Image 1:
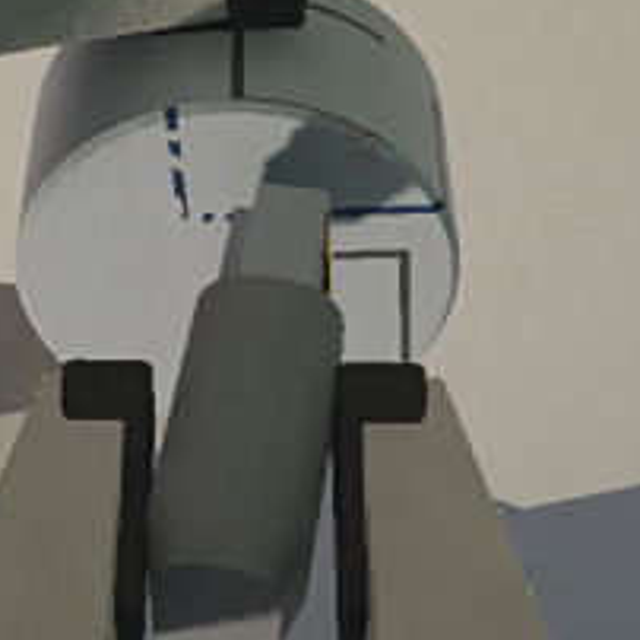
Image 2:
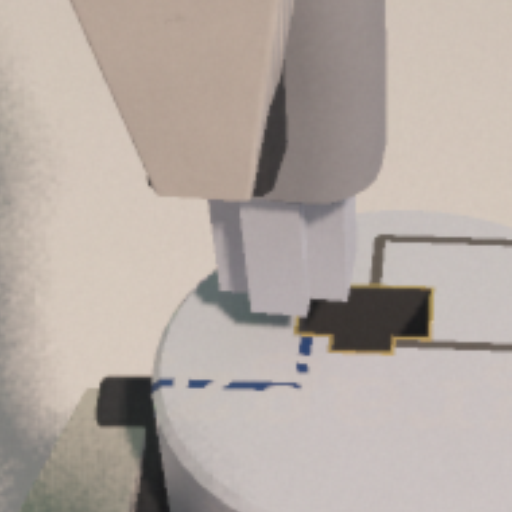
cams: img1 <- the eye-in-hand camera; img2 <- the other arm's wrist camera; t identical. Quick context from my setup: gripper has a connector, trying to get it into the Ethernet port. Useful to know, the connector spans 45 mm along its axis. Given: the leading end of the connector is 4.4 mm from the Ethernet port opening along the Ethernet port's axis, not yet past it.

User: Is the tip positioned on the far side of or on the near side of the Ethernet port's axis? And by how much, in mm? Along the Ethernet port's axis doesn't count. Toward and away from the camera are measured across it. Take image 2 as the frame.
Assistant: Far side, 0.8 mm
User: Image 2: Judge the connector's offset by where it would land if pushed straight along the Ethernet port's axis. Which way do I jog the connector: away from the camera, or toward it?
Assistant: toward
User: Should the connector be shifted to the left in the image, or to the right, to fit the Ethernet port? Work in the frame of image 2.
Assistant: It should be shifted to the right.
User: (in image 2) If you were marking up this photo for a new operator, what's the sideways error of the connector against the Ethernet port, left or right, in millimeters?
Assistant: Left, 6.8 mm
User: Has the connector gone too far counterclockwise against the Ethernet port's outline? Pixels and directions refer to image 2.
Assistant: No
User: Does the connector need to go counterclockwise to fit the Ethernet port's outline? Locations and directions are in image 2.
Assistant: Yes
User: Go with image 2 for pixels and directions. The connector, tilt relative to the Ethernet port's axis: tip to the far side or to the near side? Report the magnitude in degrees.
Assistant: Far side, 8°
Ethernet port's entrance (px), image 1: (293, 252)
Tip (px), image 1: (292, 230)
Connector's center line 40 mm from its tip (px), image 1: (225, 567)
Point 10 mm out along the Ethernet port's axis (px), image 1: (295, 323)
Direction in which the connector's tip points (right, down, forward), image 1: [0.16, -0.76, 0.62]
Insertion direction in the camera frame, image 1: [0.02, -0.77, 0.64]
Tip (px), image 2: (289, 271)
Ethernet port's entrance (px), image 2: (365, 310)
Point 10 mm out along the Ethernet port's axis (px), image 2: (364, 224)
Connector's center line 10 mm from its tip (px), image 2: (282, 192)
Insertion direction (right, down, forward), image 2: [0.00, 0.70, 0.72]
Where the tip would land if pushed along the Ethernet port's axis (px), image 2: (291, 307)
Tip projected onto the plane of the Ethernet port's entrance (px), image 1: (291, 200)
